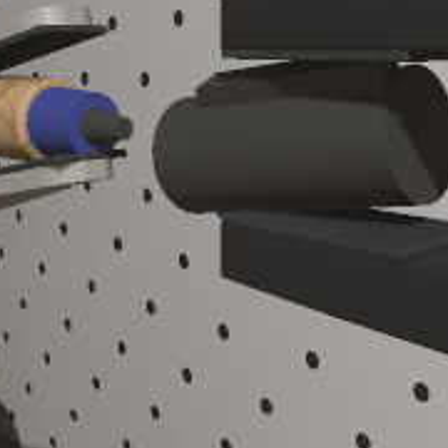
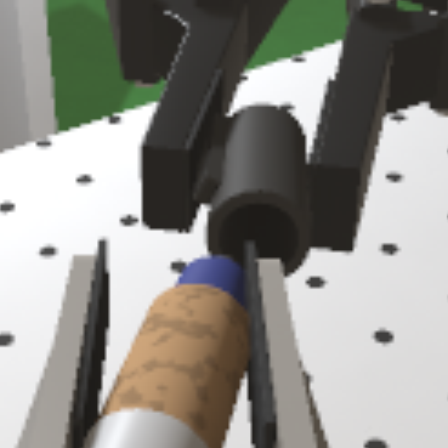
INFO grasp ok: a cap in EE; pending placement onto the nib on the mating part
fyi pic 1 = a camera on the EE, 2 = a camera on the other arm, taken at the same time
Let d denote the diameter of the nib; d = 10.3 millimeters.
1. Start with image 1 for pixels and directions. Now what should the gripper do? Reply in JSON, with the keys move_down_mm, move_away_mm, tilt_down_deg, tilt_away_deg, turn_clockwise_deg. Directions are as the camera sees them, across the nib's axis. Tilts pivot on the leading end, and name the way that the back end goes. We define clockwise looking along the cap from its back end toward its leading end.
{"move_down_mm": -2.4, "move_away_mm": -2.1, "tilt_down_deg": 8, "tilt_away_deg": 1, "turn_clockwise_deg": 0}
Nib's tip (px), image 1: [124, 128]
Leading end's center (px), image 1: [193, 155]
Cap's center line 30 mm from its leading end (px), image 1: [394, 137]
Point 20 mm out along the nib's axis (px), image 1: [236, 139]
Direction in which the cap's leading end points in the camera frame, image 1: [-0.75, 0.14, 0.65]
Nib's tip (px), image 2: [224, 264]
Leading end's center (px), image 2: [258, 239]
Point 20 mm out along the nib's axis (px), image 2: [249, 198]
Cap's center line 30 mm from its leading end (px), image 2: [261, 153]
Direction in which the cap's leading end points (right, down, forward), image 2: [-0.08, 0.44, -0.90]
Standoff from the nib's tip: 11.2 mm
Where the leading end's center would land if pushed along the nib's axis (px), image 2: [245, 279]
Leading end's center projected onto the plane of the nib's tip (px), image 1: [134, 148]
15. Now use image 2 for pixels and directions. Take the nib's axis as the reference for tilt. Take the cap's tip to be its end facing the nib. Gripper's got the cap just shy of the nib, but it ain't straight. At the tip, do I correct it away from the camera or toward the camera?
Away
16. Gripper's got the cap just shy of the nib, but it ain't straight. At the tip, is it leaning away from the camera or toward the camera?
Toward
